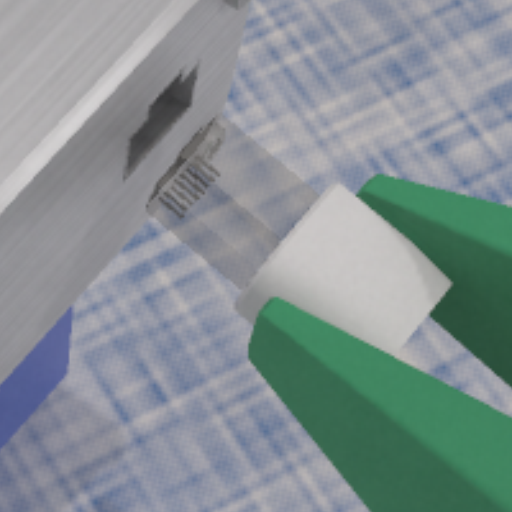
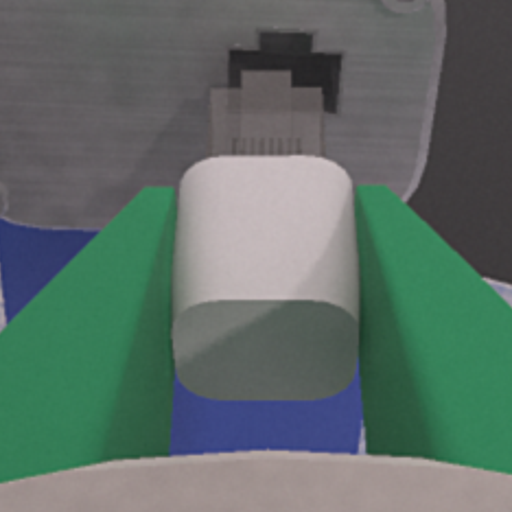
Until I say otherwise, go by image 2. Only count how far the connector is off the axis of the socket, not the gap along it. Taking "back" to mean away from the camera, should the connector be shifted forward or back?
forward
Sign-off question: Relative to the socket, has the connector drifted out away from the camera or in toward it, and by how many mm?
Out away from the camera, 1.3 mm
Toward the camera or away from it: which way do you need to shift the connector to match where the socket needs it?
Toward
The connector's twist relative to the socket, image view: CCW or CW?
CCW
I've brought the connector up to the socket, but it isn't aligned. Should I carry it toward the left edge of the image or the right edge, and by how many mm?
The right edge, 1.9 mm
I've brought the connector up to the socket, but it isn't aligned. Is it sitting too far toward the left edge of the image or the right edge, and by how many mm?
The left edge, 1.9 mm
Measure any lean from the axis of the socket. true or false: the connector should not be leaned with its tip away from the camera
false
